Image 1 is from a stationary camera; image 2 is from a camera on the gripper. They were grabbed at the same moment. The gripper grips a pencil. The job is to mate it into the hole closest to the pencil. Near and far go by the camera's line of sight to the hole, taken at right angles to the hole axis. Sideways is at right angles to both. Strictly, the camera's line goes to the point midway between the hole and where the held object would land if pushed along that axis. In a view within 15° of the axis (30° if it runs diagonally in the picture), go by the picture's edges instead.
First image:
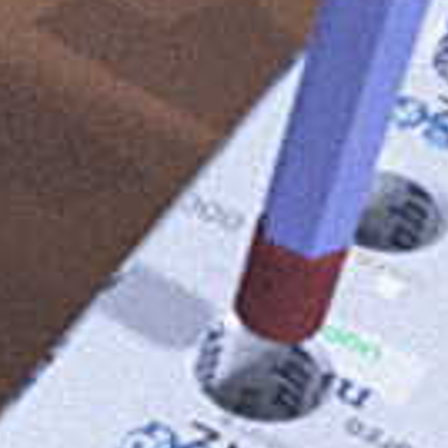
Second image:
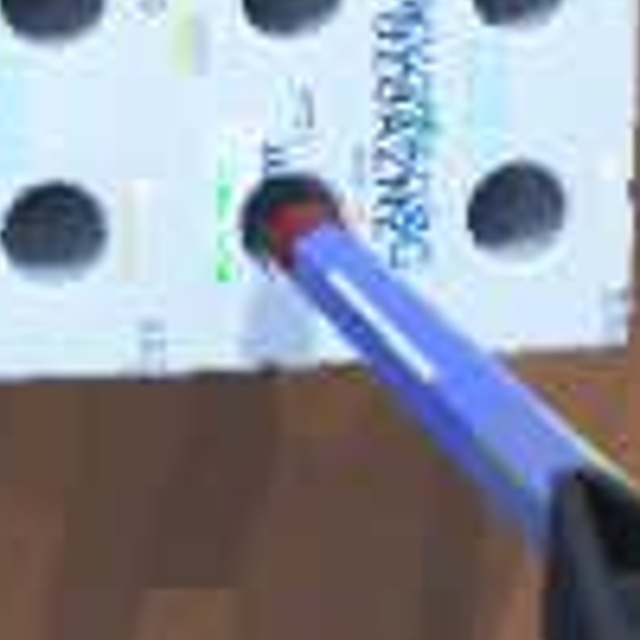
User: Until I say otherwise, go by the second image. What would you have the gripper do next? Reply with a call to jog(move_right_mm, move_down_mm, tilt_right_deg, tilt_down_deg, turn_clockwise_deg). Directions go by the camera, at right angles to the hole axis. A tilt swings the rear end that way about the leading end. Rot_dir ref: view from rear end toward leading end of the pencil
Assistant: jog(0.0, 0.1, 0, 0, 0)
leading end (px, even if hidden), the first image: x=276, y=318
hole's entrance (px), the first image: x=259, y=367
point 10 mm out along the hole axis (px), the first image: x=282, y=293
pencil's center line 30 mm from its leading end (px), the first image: x=353, y=70
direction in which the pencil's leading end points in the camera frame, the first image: [-0.03, 0.67, 0.74]
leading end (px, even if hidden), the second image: x=303, y=238
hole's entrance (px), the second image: x=291, y=228
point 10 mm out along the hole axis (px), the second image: x=310, y=245
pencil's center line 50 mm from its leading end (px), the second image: x=415, y=349
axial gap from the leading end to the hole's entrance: 6.8 mm
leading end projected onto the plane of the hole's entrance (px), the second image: x=291, y=226
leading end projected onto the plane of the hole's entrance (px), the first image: x=261, y=367
